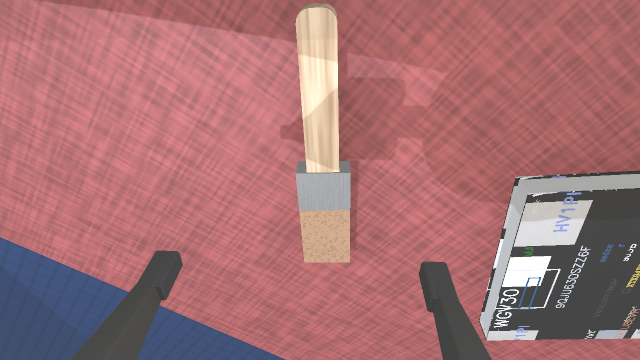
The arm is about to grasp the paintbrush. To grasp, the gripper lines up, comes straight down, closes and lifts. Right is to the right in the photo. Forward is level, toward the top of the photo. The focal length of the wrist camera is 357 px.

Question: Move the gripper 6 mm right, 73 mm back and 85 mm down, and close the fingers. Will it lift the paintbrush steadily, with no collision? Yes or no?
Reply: Yes

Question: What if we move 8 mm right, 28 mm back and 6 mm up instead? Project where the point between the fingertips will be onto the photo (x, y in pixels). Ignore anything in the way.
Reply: (321, 328)

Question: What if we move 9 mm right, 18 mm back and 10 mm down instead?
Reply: (327, 277)

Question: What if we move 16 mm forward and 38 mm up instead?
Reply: (282, 337)

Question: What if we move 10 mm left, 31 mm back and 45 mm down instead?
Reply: (290, 237)
